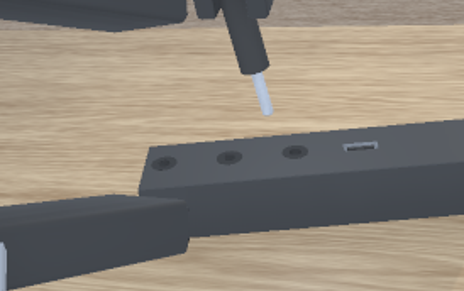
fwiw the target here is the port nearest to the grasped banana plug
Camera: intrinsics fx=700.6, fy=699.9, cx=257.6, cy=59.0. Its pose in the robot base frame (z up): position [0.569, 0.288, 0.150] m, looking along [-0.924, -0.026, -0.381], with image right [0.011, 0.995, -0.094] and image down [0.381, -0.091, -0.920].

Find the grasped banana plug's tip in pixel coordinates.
(268, 114)

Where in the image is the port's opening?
(295, 152)

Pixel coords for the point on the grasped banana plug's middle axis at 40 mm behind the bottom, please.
(238, 9)

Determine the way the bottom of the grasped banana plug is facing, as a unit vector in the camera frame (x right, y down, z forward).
[0.26, 0.90, 0.34]

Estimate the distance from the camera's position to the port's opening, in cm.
25.5 cm

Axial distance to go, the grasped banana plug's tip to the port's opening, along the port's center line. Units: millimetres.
15 mm

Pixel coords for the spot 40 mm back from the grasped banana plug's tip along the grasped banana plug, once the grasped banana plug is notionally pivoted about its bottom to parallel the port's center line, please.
(257, 7)

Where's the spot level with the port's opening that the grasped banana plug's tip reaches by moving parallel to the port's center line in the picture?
(272, 152)

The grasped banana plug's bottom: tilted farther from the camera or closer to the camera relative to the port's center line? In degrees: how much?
closer, 2.0°

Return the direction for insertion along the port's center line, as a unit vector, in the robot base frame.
[0.00, 0.00, -1.00]

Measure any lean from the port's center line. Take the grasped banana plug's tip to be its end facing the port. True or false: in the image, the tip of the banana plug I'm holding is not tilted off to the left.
True

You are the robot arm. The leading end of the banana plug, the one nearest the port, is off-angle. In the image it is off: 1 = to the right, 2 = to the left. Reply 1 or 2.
1

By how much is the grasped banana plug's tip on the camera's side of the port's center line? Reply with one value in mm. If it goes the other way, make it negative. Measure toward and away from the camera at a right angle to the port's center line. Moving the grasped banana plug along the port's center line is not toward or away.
-1

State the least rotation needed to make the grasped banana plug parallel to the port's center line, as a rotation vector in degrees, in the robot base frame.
[-10, 2, 0]
